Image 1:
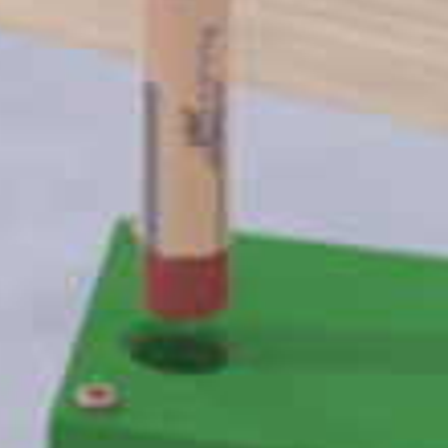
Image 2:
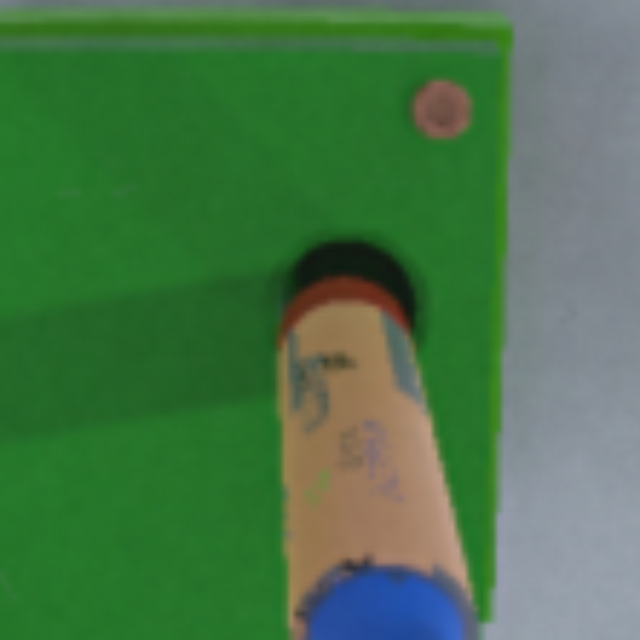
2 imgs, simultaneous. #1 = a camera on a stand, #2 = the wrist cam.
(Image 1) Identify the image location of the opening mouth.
[180, 347]

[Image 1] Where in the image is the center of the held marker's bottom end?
[185, 307]

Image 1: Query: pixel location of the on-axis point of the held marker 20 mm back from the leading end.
[185, 167]

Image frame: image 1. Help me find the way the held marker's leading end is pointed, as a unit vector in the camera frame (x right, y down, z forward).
[0.03, 0.92, 0.40]

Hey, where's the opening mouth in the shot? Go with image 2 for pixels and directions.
[346, 309]

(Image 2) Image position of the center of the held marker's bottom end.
[342, 337]

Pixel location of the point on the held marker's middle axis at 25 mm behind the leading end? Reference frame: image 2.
[354, 420]

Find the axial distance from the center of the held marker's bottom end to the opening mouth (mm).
5.2

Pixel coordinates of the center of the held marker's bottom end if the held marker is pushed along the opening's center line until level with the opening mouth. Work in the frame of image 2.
[345, 327]

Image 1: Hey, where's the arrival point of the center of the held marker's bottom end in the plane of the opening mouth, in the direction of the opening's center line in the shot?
[182, 341]

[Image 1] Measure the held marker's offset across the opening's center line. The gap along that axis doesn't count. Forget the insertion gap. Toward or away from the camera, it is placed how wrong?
Too far away from the camera

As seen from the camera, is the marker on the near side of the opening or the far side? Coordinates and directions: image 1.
far

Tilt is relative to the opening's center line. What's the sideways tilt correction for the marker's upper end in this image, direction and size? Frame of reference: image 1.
Right, 5°

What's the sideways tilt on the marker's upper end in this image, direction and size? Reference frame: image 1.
Left, 5°

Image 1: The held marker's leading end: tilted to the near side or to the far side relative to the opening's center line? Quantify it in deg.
6° to the near side

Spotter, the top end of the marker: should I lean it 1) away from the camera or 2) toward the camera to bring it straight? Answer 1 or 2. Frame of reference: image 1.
2

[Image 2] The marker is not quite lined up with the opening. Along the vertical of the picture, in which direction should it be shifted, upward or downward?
Upward

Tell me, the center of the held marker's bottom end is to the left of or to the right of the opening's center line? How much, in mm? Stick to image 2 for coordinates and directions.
0.1 mm left

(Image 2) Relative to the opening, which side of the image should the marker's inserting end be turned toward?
Right

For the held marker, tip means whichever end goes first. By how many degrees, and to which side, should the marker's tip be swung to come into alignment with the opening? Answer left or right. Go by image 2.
5 degrees, right
